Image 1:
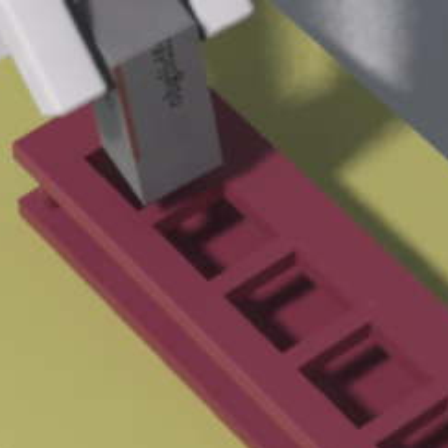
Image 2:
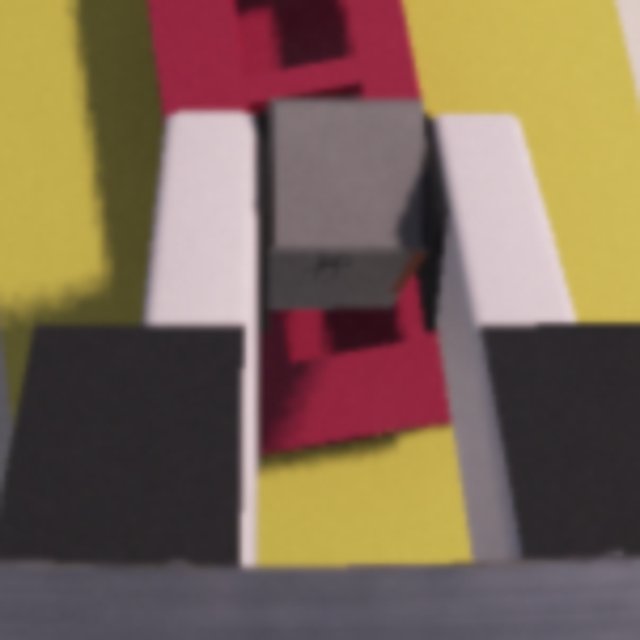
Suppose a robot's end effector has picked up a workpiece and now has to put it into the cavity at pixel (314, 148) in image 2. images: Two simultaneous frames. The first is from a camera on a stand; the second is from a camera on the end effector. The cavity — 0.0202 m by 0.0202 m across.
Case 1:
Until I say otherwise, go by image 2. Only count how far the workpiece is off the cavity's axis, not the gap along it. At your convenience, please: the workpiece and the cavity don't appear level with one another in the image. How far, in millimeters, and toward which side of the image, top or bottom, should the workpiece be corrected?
Toward the top, 18.6 mm
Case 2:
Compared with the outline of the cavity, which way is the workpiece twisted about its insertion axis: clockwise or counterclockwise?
It's twisted clockwise.
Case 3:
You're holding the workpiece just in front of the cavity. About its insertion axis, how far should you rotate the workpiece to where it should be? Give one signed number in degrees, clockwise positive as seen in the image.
-9°
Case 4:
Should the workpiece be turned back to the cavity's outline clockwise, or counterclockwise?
counterclockwise
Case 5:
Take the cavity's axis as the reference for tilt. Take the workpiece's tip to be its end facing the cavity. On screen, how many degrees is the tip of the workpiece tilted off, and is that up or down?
2°, down
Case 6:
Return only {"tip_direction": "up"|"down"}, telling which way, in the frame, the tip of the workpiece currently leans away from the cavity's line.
{"tip_direction": "down"}
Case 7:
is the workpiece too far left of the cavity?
no
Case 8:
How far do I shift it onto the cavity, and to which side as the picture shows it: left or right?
3.1 mm to the left
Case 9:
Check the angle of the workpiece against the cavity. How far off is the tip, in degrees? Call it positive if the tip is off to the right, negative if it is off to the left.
-7°
